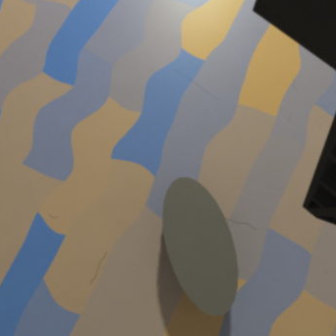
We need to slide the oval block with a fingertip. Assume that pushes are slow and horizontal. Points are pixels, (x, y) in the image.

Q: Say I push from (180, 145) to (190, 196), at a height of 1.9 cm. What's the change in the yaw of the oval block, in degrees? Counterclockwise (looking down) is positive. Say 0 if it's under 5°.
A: 0
